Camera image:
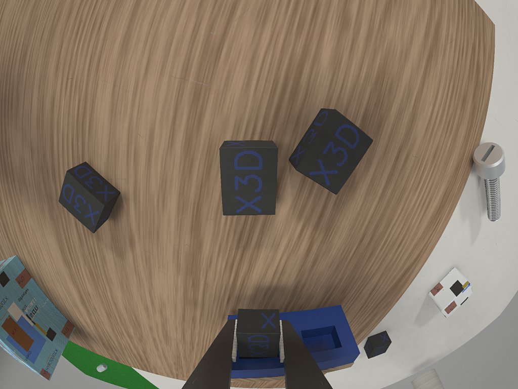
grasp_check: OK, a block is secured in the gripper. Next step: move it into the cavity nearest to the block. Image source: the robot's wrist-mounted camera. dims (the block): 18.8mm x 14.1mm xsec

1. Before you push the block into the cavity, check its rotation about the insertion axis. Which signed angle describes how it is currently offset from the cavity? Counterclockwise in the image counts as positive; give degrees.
-3.6°

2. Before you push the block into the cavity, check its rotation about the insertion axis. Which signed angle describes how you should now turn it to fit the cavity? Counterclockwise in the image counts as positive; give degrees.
+3.6°

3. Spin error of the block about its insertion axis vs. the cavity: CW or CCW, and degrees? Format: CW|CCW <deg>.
CW 3.6
